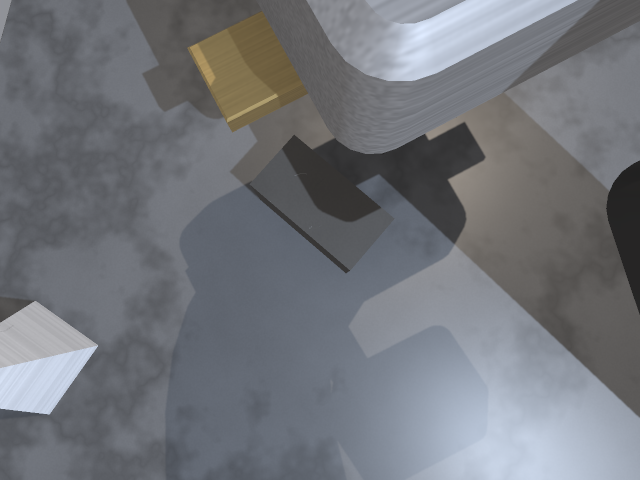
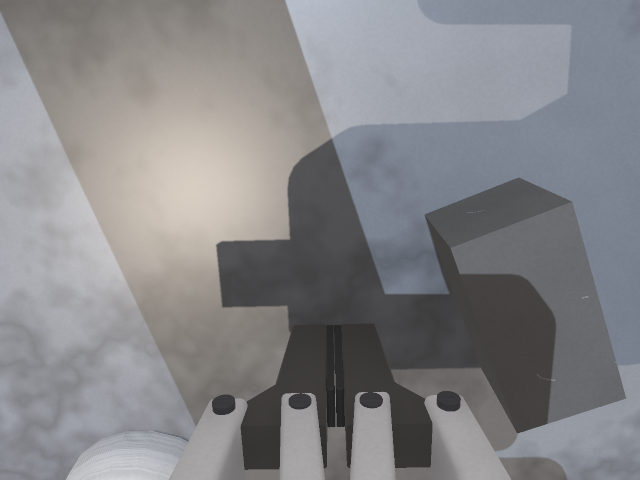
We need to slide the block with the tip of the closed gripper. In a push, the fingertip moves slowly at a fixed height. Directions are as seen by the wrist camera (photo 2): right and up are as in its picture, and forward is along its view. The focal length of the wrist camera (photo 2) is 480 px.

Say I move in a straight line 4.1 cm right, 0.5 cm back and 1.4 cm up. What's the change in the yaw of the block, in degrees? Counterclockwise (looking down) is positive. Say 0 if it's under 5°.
0
